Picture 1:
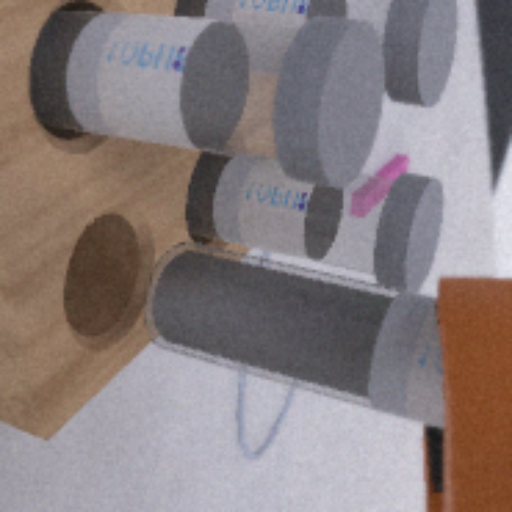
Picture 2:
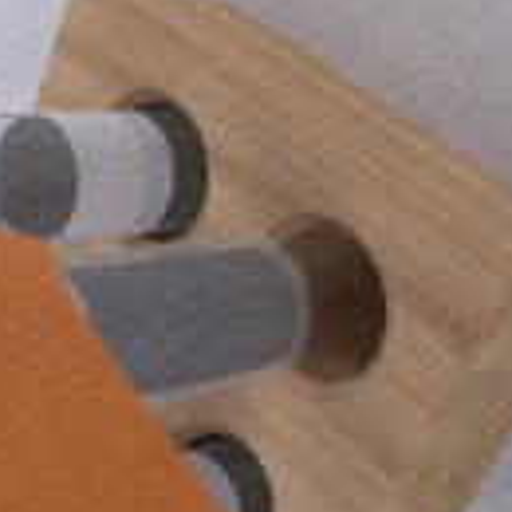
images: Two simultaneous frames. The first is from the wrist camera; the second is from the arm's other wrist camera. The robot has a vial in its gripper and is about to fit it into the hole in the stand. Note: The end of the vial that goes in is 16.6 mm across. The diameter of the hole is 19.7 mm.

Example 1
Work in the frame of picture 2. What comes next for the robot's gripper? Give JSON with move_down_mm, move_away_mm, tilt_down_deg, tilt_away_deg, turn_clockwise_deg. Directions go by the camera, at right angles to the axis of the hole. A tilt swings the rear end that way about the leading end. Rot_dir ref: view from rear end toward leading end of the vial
{"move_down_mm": 1.4, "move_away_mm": -0.2, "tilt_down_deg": 0, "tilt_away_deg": 0, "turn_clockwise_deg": 0}
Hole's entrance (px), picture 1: (112, 278)
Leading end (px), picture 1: (171, 294)
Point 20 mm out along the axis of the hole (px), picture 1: (223, 307)
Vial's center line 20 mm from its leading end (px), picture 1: (291, 325)
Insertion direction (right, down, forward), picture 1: [-0.92, -0.23, 0.31]
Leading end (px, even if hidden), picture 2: (259, 306)
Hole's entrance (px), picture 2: (313, 308)
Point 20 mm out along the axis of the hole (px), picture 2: (210, 328)
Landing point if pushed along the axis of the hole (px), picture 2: (310, 297)
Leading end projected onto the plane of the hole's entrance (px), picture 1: (116, 279)

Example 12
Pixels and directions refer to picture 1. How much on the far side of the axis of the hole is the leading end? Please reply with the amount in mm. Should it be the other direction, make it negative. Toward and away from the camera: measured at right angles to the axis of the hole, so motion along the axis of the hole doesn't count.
+1.4

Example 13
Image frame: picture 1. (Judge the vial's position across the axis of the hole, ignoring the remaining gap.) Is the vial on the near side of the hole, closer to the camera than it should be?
No

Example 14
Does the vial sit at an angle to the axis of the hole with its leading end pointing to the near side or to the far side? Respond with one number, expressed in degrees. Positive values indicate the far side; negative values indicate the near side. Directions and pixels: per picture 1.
0
